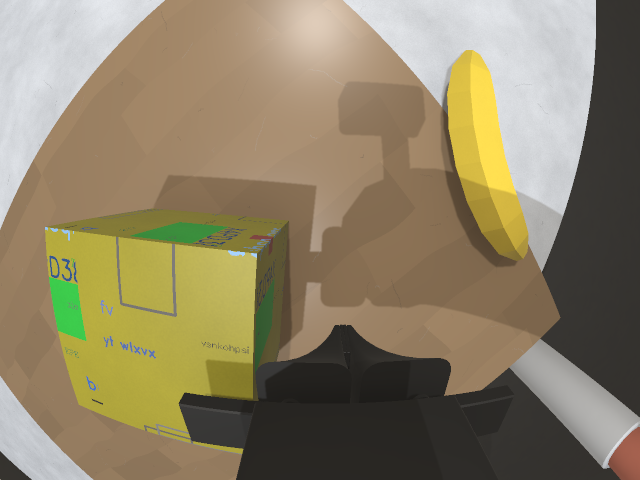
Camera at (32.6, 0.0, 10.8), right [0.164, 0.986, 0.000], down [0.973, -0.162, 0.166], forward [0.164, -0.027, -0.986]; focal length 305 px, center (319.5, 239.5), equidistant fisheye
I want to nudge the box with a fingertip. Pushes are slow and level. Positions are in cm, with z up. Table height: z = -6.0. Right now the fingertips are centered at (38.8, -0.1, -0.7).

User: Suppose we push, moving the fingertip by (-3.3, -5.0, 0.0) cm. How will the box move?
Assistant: It slides, and turns counterclockwise by about 10° (seen from above).

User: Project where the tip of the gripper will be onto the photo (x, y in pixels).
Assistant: (211, 281)

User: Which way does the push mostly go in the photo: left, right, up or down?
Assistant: left

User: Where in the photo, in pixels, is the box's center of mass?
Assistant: (184, 308)

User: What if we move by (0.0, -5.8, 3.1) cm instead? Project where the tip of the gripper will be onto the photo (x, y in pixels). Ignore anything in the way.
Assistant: (189, 393)
